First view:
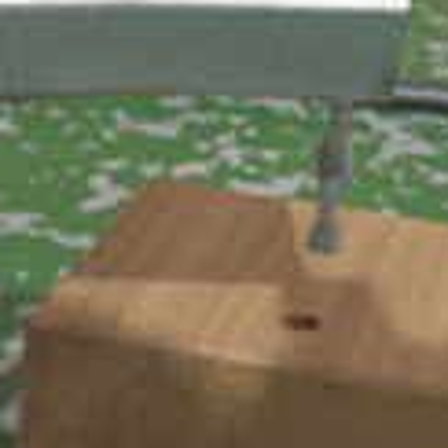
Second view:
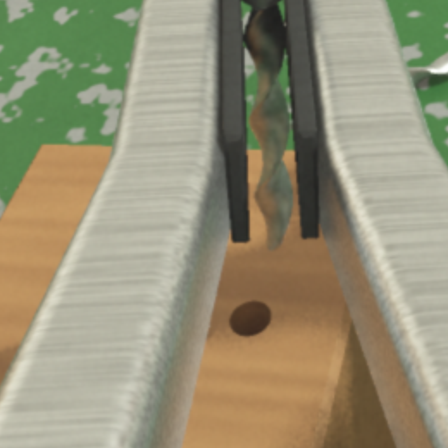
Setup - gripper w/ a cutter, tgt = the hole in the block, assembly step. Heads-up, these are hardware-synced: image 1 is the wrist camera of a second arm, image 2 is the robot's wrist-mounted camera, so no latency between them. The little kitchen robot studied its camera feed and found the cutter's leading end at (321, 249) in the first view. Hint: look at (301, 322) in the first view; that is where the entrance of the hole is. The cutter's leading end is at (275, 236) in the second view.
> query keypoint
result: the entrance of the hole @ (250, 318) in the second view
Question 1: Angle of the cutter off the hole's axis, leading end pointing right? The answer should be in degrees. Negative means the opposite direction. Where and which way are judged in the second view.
-9

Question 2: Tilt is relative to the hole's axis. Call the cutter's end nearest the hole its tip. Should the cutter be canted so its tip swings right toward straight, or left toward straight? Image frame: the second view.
Right

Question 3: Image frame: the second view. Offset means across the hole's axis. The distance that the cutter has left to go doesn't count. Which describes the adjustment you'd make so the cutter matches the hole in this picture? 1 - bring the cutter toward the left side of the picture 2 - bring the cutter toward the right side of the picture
1
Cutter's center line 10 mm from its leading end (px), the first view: (331, 172)
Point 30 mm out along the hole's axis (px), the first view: (327, 78)
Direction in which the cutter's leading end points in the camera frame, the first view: [-0.09, 0.81, 0.58]
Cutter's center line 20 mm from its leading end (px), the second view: (267, 99)
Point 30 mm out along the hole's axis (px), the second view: (189, 128)
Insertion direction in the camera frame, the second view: [0.21, 0.84, 0.51]
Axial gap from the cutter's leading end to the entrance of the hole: 11.6 mm
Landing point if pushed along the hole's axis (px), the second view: (295, 305)
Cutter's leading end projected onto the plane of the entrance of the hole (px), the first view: (311, 341)
